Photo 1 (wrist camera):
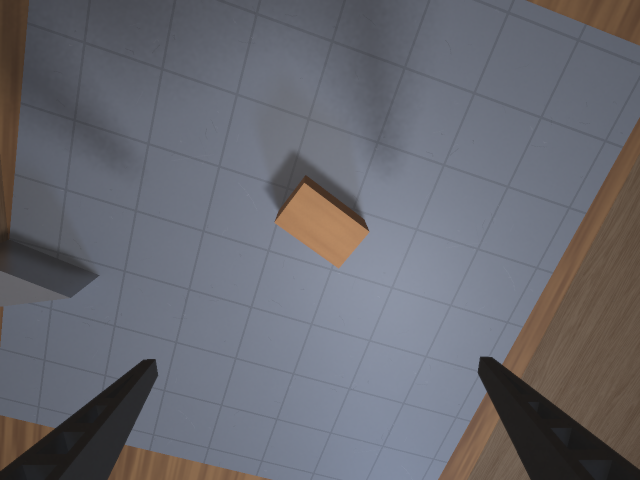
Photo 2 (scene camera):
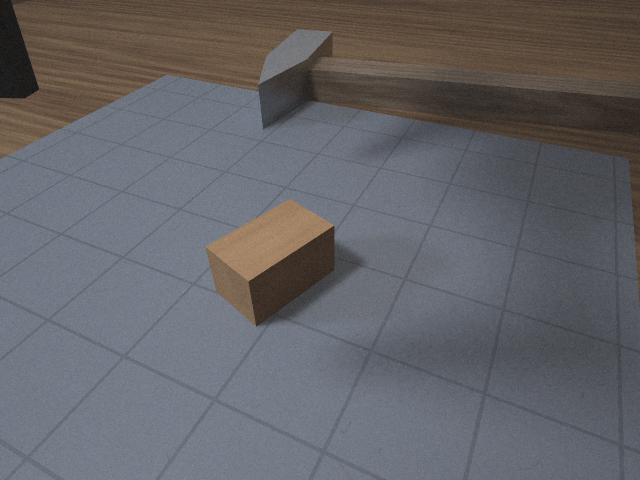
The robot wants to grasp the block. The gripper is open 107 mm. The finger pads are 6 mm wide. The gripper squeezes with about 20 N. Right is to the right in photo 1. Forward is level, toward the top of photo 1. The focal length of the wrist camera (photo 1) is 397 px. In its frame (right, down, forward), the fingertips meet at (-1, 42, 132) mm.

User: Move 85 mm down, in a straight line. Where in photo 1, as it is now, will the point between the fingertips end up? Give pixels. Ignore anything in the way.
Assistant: (317, 267)

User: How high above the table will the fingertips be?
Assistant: 11 mm

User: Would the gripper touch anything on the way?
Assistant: No

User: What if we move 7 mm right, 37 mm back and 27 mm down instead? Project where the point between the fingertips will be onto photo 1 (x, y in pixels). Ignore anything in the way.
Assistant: (333, 401)

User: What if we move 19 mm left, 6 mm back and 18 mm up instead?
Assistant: (253, 422)
